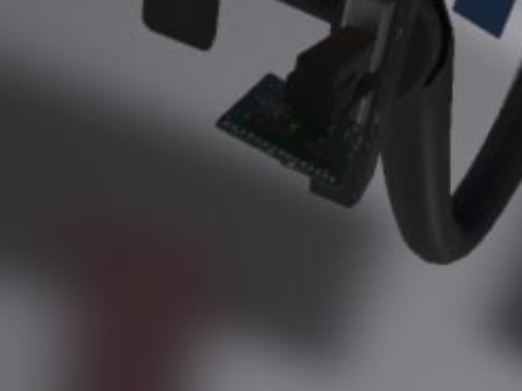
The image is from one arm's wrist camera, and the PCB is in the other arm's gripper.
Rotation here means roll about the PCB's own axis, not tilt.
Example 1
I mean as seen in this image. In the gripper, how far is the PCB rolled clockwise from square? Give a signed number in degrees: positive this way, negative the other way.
7
